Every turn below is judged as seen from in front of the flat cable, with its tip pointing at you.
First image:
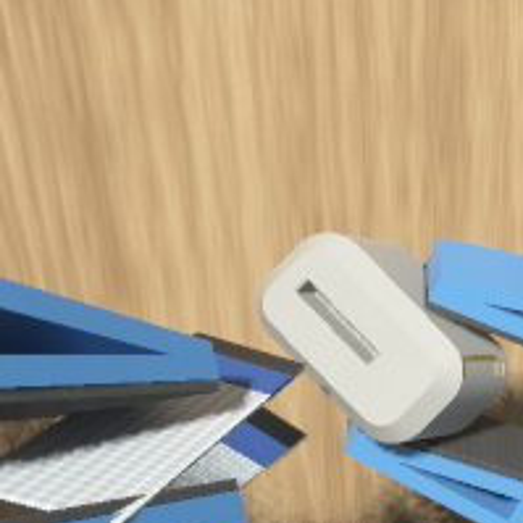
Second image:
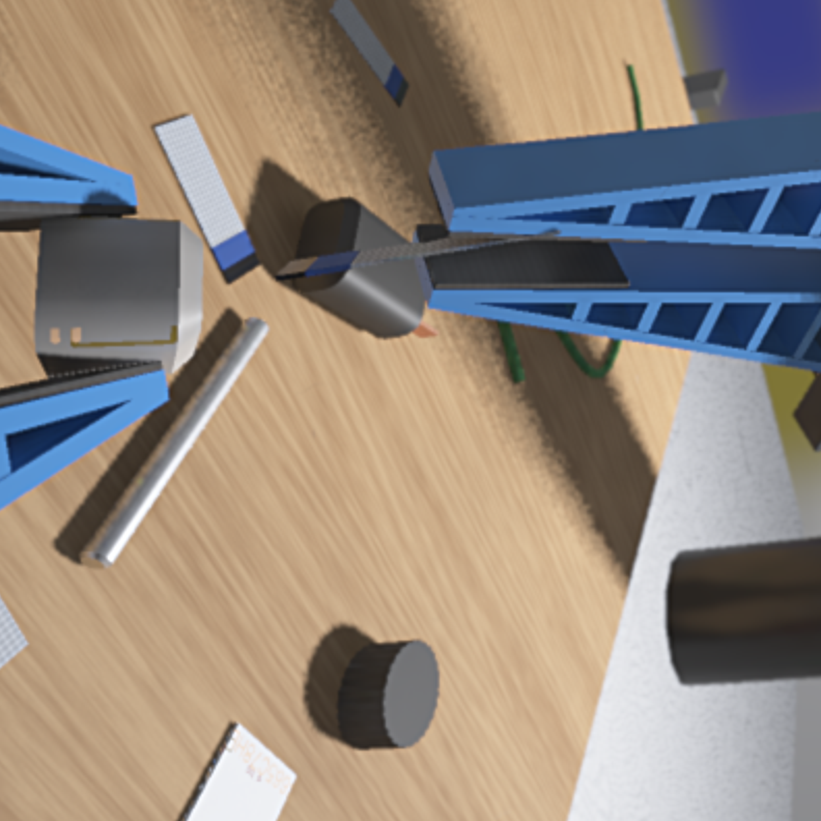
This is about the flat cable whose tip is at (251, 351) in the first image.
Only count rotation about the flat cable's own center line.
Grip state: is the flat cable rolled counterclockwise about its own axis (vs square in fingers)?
Yes
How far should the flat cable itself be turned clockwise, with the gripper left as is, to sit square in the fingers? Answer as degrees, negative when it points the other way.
+30.5
